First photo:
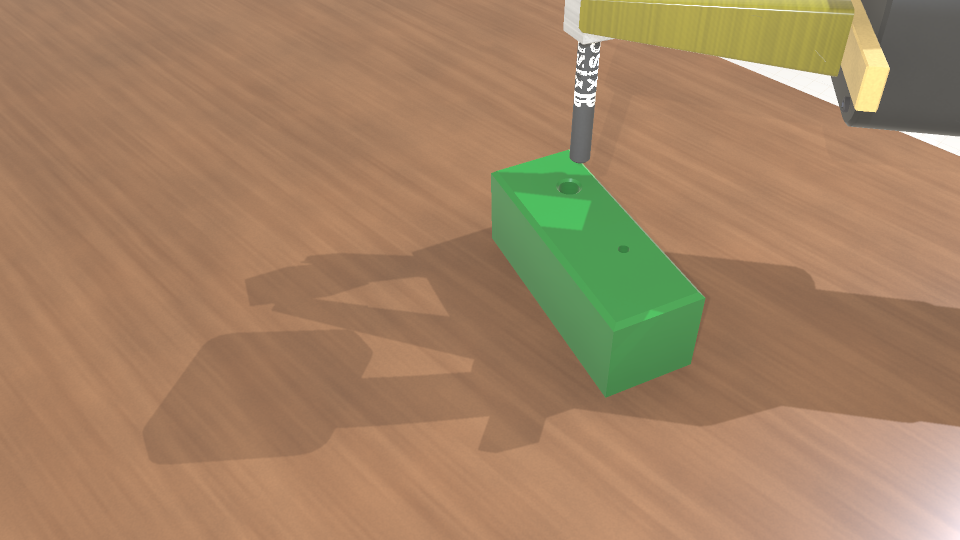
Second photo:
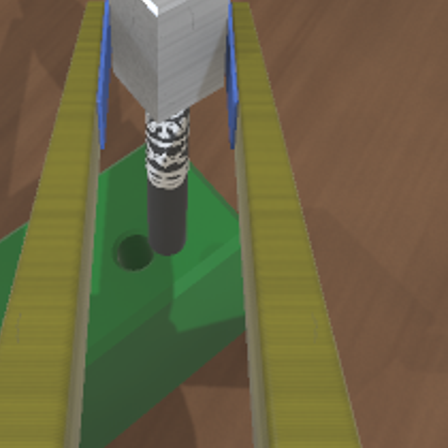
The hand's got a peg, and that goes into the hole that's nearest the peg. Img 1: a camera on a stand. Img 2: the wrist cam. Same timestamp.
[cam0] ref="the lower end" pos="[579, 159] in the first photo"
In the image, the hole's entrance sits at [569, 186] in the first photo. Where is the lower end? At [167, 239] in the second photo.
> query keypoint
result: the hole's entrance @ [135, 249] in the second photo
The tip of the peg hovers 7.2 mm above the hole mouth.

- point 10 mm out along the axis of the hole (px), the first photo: [570, 164]
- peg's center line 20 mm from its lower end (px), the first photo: [583, 110]
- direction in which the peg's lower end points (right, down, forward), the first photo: [0.00, 0.80, 0.60]
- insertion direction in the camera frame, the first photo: [0.02, 0.72, 0.69]
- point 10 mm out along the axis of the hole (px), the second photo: [128, 222]
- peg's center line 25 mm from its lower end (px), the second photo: [167, 163]
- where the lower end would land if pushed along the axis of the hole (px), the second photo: [171, 259]
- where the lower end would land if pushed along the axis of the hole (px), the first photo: [578, 174]
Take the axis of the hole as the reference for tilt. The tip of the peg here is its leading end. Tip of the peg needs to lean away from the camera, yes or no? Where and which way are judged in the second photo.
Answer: No
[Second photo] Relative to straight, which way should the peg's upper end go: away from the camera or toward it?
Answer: Its upper end should go away from the camera.
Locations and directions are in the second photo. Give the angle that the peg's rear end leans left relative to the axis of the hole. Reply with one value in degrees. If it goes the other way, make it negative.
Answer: -6
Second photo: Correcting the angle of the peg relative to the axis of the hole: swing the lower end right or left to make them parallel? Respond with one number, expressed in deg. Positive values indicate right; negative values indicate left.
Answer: 6
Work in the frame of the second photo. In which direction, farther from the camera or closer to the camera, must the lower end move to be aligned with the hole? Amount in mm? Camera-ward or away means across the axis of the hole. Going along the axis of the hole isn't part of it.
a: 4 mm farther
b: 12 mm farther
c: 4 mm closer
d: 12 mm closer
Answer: a
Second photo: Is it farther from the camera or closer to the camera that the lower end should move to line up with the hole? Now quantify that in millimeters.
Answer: 4 mm farther
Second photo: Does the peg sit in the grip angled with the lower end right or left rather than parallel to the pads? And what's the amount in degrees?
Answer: 0 deg
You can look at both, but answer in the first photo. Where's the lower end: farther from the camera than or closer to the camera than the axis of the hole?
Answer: farther
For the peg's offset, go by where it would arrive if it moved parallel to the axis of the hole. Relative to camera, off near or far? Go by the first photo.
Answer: Far
